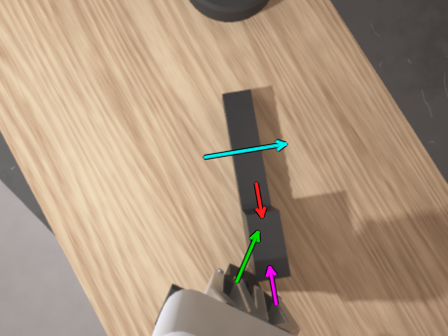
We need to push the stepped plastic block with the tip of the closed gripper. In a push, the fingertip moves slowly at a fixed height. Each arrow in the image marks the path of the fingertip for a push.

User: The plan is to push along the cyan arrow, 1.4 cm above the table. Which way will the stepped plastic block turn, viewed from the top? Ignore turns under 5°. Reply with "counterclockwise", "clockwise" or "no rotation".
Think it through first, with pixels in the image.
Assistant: The push goes from [205, 157] to [285, 144].
In the image, it goes mostly right.
The center of mass is at [255, 198].
The push's line passes above the center of mass.
Pushing right, above the center of mass, turns it clockwise.
Answer: clockwise
